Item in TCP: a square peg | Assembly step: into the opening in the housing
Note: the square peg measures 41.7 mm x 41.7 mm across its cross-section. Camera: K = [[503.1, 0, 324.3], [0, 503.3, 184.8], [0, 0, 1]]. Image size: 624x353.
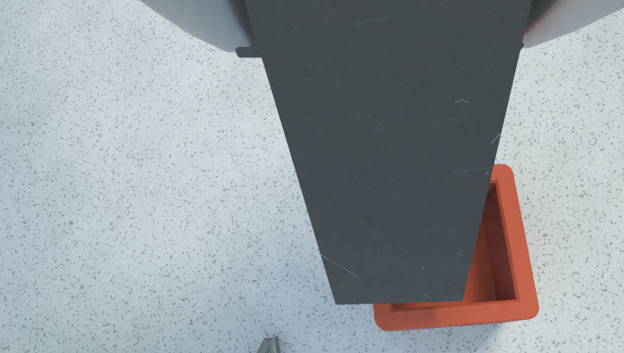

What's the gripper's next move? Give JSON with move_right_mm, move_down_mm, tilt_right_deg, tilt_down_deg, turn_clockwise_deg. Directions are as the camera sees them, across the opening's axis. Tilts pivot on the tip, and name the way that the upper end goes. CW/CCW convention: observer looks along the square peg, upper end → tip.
{"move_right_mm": 19.4, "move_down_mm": -3.6, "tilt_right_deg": 1, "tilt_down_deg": 18, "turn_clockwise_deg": -3}

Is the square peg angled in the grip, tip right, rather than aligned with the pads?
yes
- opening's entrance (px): (445, 244)
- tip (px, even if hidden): (394, 248)
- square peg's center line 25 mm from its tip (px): (392, 211)

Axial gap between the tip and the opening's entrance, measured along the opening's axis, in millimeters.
Hard to tell from nearly end-on: about 0 to 21 mm. A side view would help.
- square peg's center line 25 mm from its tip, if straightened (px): (394, 234)
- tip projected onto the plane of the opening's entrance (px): (394, 254)
